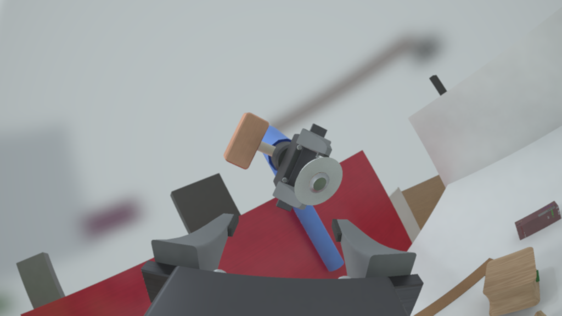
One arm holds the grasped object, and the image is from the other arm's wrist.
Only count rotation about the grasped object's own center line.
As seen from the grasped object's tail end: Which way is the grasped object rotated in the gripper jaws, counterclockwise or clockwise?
Counterclockwise
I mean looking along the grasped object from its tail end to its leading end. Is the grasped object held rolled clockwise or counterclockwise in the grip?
Counterclockwise
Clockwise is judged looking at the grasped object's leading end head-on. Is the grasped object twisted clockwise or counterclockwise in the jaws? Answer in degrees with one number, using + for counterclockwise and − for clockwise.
-20
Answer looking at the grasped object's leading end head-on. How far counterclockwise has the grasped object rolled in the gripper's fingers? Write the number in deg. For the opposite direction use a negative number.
-20
